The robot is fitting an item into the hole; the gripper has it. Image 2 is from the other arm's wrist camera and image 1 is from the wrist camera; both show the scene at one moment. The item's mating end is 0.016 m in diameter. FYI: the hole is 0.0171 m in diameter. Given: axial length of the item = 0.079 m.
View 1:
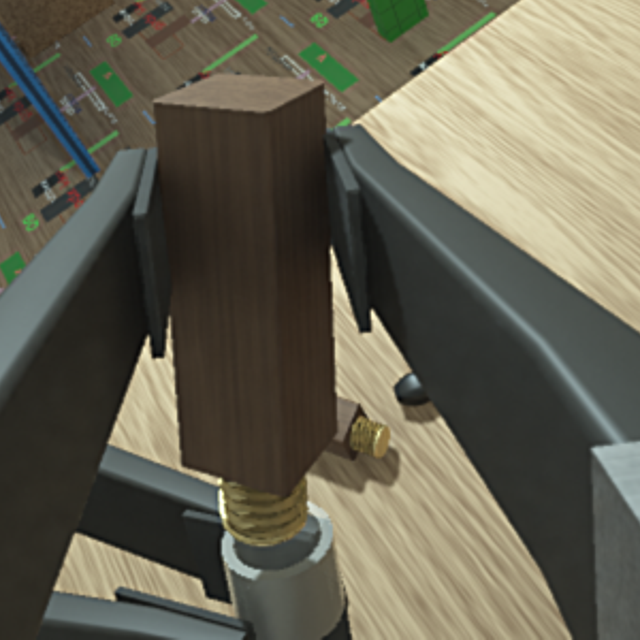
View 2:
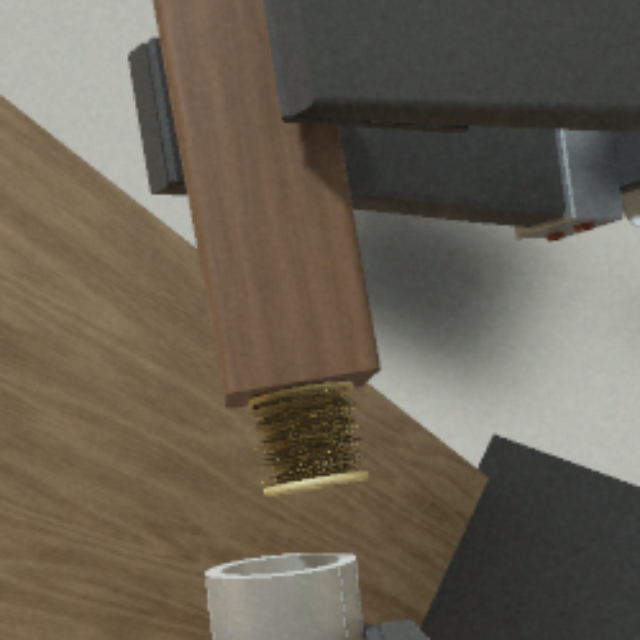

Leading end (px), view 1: [265, 517]
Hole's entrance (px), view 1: [277, 537]
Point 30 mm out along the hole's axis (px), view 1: [250, 397]
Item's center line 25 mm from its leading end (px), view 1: [257, 391]
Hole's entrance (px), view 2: [280, 564]
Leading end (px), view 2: [317, 488]
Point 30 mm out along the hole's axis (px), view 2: [258, 351]
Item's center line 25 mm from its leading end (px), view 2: [286, 316]
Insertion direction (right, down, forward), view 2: [0.10, 0.99, 0.12]
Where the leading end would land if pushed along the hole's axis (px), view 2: [324, 557]
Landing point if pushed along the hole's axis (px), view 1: [274, 564]
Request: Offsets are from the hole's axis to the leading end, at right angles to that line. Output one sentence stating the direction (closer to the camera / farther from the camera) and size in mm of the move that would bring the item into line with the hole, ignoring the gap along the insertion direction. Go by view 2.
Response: Move it 3.3 mm closer to the camera.
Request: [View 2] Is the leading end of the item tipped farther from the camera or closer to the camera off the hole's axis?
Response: Closer
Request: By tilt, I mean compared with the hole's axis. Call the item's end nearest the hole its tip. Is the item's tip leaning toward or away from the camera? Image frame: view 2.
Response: It's leaning toward the camera.
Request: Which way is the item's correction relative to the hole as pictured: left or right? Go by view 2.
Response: Left
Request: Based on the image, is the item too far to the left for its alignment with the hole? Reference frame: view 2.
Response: No
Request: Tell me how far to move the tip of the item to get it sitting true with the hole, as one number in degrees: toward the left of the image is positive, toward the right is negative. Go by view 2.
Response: 4.2°
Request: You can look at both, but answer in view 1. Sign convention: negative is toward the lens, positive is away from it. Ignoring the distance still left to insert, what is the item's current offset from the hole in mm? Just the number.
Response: -6.9
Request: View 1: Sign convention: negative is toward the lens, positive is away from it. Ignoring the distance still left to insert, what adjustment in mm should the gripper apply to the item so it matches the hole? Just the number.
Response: 6.9
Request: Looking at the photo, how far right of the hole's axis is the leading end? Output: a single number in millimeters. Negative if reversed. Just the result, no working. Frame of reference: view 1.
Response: -1.5
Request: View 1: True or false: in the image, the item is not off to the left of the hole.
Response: False
